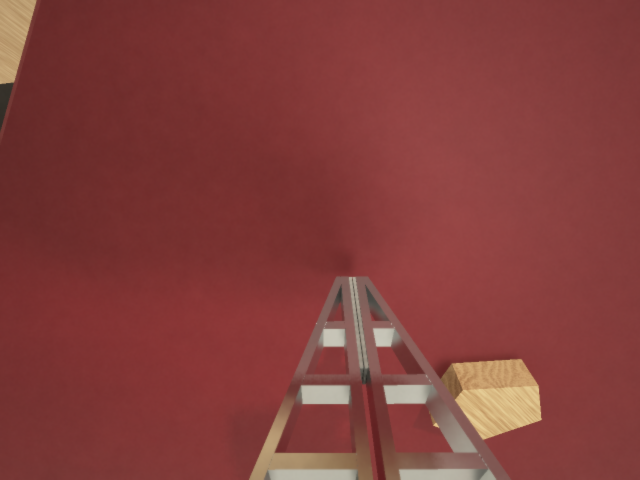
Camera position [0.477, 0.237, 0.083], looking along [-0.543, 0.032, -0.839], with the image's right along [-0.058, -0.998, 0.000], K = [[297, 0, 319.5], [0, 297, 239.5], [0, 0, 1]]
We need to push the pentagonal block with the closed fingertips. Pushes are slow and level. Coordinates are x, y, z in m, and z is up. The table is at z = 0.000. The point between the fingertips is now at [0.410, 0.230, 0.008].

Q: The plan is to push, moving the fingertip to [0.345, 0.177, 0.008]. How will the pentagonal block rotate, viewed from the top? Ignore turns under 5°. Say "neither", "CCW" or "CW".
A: neither
